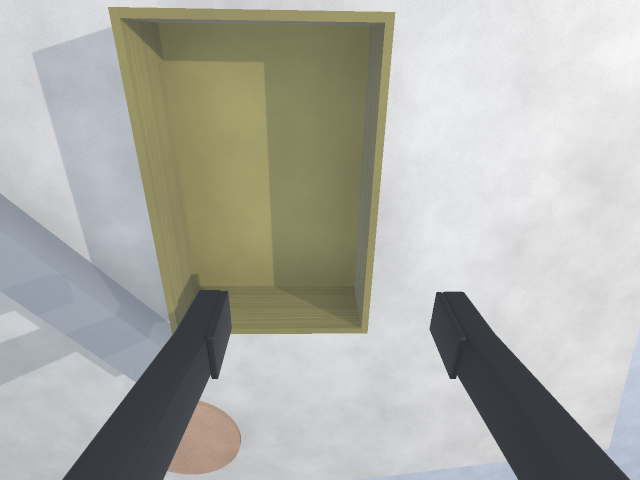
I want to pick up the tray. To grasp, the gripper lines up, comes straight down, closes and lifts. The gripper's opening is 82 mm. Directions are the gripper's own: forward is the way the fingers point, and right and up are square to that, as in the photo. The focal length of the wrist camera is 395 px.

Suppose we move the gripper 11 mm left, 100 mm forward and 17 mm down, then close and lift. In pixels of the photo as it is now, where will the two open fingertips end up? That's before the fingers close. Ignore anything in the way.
(242, 237) and (368, 238)

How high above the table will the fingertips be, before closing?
12 mm

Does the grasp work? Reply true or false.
true
